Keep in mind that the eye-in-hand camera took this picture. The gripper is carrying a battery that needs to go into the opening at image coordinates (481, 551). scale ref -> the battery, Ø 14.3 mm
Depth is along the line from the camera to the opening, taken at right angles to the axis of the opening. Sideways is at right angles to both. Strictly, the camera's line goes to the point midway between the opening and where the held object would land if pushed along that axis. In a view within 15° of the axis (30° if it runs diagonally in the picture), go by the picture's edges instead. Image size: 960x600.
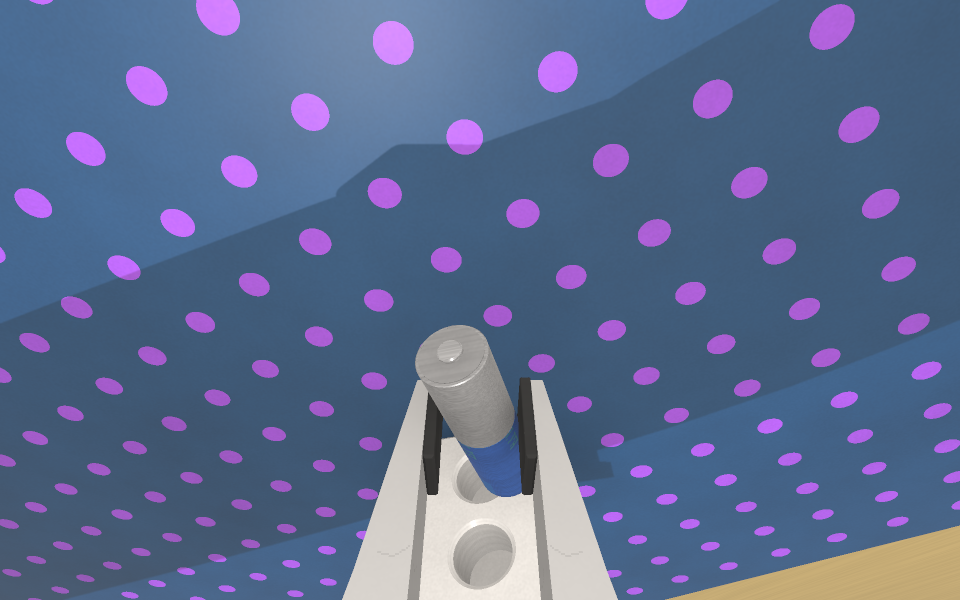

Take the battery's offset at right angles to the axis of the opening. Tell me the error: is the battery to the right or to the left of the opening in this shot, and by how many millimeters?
To the right, 15.8 millimeters
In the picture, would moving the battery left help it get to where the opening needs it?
Yes
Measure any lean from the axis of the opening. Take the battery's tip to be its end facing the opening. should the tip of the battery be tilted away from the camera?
no
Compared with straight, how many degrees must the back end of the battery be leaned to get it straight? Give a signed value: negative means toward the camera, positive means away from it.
+7.5°
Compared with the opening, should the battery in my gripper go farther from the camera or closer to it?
It should go closer to the camera.
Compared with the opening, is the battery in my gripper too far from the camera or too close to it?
It's too far from the camera.
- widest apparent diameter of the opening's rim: 65 px
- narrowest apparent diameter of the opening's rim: 57 px
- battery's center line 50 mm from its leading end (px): [450, 353]
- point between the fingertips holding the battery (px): [480, 397]
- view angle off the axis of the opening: 29.6 deg
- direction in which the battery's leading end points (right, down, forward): [0.25, 0.66, 0.71]
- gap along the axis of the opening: 21.0 mm
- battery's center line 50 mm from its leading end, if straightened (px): [446, 328]
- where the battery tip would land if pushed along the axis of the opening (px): [526, 511]
